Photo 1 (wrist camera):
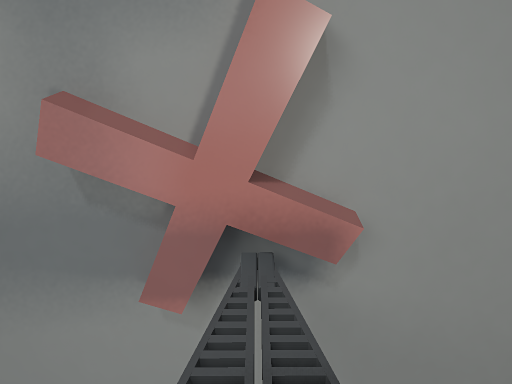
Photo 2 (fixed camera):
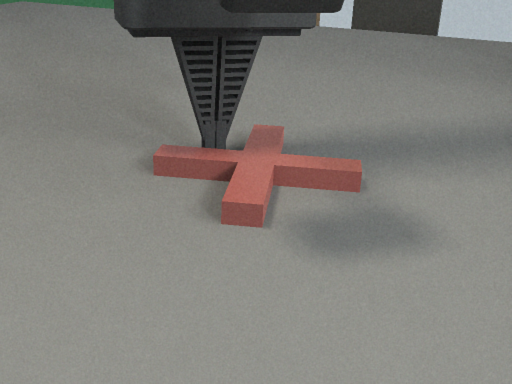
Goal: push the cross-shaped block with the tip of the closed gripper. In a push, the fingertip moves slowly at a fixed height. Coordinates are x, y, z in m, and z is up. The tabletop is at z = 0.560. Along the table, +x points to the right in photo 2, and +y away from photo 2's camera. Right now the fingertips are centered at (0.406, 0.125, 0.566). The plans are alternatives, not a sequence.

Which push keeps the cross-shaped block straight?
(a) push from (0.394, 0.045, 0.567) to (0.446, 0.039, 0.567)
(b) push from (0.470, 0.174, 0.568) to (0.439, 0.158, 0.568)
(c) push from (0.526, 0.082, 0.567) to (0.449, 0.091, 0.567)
(c)

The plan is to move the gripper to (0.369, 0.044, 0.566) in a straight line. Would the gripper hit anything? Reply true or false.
true

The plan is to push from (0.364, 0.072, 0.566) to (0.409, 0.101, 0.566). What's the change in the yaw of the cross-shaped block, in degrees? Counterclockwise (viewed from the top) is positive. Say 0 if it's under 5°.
-19

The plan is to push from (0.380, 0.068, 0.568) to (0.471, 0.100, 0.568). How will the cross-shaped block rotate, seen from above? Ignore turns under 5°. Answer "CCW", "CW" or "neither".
CCW

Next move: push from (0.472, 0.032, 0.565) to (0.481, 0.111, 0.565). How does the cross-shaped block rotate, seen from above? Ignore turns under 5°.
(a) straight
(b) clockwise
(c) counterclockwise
c

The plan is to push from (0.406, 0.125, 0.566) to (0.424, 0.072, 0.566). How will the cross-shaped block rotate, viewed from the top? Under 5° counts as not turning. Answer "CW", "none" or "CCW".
CCW
